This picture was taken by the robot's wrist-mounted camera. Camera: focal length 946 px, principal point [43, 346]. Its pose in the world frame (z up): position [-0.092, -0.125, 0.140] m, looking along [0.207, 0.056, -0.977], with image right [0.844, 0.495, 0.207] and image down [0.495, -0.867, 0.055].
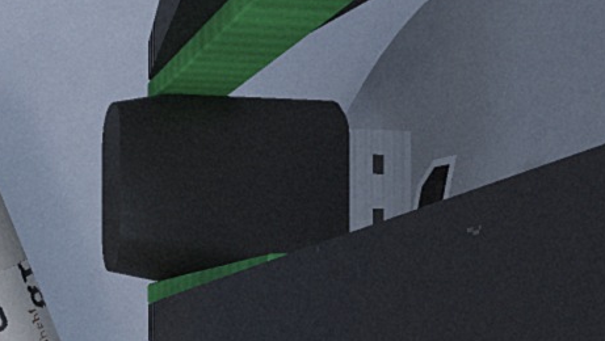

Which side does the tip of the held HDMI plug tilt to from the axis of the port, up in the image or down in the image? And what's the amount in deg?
up, 10 degrees

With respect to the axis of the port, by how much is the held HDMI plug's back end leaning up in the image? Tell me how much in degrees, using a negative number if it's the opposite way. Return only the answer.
-10

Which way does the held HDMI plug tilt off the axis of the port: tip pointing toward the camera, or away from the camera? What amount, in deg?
toward, 1 degree

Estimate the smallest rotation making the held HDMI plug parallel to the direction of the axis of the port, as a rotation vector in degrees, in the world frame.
[-1, 3, -10]

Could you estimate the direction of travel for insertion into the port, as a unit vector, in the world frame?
[0.94, 0.34, 0.00]

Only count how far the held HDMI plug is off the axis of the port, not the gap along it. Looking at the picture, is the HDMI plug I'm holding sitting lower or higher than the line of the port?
higher

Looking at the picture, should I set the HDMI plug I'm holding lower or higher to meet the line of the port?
lower

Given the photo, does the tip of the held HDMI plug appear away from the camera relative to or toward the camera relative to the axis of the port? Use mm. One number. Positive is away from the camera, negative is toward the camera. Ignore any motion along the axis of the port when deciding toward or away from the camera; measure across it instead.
-6

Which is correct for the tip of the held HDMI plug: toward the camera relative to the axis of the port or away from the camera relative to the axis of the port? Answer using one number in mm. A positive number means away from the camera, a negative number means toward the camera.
-6

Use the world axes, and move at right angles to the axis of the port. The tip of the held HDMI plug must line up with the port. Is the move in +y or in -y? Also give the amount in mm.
-y, 1 mm

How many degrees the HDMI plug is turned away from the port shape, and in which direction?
3° counterclockwise

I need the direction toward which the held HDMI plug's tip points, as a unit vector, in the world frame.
[0.87, 0.50, 0.05]

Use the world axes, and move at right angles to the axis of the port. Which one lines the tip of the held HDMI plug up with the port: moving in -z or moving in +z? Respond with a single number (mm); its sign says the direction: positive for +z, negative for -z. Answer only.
-6
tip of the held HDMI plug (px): [402, 195]
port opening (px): [426, 224]
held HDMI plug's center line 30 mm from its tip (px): [153, 188]
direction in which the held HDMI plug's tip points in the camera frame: [0.99, 0.00, 0.15]
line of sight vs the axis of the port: 58 degrees
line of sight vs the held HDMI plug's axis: 61 degrees
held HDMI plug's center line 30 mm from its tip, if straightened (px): [162, 139]
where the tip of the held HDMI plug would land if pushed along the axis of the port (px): [459, 208]
